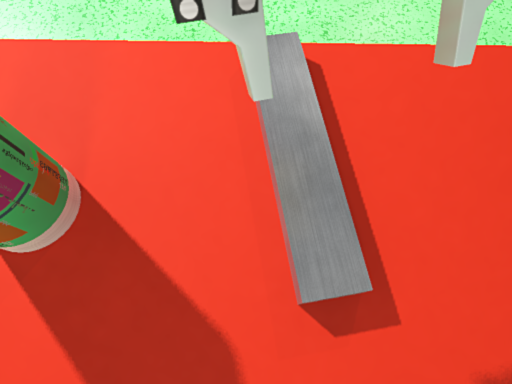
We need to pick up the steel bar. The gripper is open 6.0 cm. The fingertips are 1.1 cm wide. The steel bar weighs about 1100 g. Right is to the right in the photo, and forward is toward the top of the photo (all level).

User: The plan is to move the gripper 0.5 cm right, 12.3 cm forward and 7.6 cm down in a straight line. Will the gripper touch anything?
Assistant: No.
